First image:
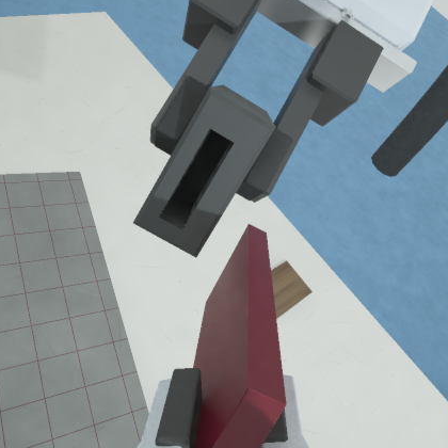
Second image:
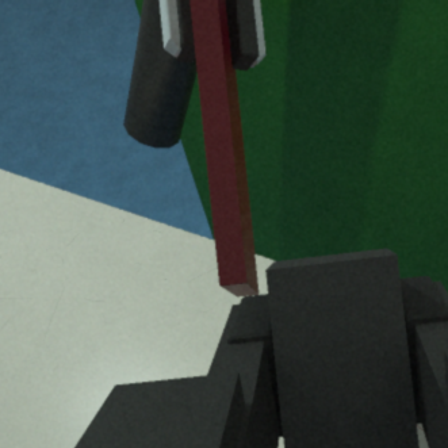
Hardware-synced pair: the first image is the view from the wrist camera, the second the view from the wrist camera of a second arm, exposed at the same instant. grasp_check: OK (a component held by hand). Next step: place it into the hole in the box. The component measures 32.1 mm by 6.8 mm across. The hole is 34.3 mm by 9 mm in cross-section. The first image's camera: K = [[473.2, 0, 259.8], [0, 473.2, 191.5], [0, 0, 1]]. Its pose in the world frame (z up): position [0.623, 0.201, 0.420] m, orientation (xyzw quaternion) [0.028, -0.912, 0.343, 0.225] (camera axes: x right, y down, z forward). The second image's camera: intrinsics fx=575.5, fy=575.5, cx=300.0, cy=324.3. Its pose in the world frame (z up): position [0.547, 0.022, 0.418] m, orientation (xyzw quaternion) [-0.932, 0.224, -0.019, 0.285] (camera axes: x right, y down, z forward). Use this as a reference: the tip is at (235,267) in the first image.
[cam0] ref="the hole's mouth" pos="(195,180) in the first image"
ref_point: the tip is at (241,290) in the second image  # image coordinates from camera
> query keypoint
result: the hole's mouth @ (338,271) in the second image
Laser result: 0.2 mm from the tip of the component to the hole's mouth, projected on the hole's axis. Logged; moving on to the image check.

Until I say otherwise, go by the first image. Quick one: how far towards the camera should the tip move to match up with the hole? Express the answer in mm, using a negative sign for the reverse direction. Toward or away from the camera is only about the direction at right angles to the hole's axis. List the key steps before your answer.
The first image: tip at (235,267), hole at (195,180)
The second image: tip at (241,290), hole at (338,271)
Let g be the gap along the axis, d the offset away from the first image's camera, and s the offset to the right in the first image
s ≈ 19.3 mm
In the first image it looks 20.0 mm out along the axis: 0.23 g + 0.94 d - 0.26 s = 20.0
In the second image it looks -2.2 mm out along the axis: 0.99 g - 0.12 d + 0.04 s = -2.2
Solving: g = 0.2 mm, d = 26.6 mm
So: 26.6

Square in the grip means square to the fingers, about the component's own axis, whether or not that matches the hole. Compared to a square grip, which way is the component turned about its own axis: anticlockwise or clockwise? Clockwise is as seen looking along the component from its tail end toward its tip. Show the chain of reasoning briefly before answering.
Across its tip, its midline runs from (226,263) to (244,272)
Square in the fingers, that would run from (225,268) to (245,267)
So it's rolled about 29° clockwise
So: Clockwise

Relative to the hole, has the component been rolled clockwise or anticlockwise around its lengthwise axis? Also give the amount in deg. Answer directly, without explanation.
3° anticlockwise

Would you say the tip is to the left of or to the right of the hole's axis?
Right

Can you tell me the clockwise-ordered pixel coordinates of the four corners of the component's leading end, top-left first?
(248,223), (266,232), (223,310), (205,301)

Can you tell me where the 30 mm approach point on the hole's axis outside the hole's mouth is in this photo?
(183,203)

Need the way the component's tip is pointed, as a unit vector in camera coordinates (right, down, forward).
[-0.02, -0.23, 0.97]

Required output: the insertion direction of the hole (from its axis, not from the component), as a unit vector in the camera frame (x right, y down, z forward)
[-0.02, -0.23, 0.97]

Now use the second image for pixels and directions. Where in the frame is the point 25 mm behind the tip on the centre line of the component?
(231,200)

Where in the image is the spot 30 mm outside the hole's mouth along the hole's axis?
(324,145)

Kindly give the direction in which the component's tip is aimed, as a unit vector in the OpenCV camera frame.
[0.11, 0.99, -0.04]

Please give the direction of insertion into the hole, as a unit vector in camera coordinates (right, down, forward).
[0.11, 0.99, -0.04]

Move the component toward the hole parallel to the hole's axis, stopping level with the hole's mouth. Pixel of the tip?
(241,291)

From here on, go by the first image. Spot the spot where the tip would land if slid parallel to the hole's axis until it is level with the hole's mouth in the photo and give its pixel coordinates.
(235,267)
